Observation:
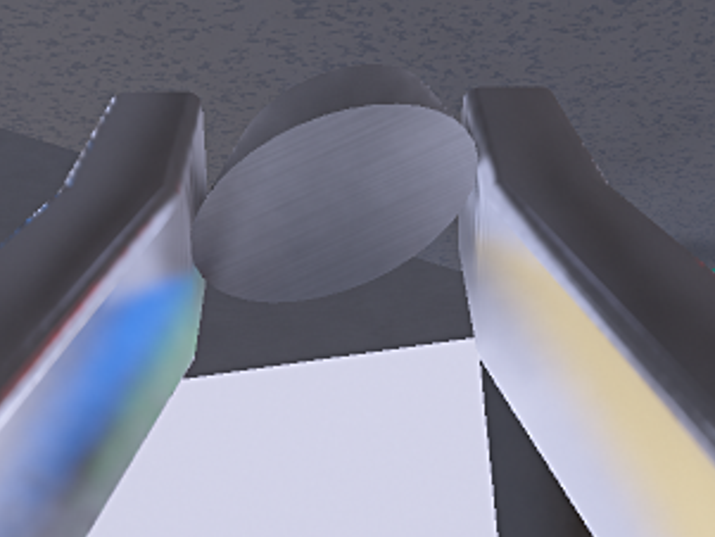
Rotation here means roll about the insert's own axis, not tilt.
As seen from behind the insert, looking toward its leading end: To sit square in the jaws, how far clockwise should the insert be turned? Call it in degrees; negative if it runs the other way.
23

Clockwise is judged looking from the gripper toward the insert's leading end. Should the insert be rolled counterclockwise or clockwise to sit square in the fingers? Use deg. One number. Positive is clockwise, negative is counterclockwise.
23

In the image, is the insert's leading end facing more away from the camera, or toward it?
Away

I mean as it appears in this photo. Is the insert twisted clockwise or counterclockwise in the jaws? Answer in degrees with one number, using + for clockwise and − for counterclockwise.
-23

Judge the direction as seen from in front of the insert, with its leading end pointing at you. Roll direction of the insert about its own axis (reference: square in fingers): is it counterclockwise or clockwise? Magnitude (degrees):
23° clockwise
